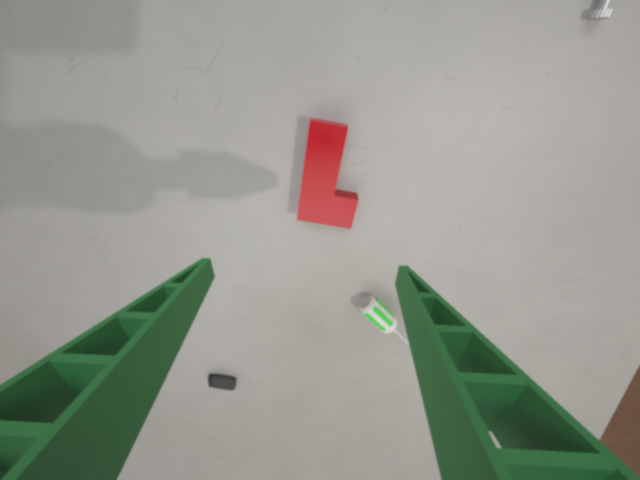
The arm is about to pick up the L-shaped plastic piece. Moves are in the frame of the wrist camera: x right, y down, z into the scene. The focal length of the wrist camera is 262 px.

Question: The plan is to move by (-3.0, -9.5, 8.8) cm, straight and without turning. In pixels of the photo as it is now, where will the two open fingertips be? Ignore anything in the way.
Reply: (220, 135) and (325, 138)

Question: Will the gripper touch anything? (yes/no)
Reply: yes

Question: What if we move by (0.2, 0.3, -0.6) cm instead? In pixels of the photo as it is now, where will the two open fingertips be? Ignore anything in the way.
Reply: (212, 275) and (406, 283)

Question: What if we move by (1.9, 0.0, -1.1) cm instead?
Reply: (246, 270) and (451, 278)

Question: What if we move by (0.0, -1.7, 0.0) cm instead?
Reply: (212, 230) and (396, 236)
